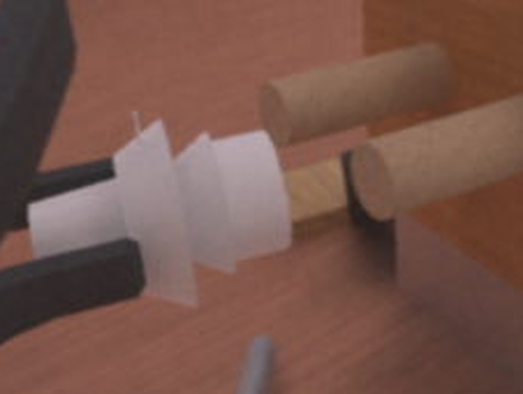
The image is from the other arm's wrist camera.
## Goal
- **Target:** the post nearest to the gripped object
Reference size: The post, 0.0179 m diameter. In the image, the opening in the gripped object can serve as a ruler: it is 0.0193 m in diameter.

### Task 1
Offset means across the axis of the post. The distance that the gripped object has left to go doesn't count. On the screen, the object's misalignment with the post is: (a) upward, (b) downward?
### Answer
(a) upward

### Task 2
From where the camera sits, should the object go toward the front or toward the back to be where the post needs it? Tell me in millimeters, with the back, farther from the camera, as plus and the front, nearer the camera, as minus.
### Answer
-12 mm

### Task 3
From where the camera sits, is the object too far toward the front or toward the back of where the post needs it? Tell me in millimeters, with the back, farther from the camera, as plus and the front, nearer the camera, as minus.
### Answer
+12 mm

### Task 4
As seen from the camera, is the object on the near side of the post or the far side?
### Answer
far

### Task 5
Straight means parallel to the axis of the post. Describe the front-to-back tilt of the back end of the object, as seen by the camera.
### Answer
Leaning away from the camera

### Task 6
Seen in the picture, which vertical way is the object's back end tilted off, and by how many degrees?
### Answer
Up, 4.1°

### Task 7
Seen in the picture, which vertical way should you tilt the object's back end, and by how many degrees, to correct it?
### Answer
Down, 4.1°

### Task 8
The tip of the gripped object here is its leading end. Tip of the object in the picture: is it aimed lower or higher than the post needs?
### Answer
lower
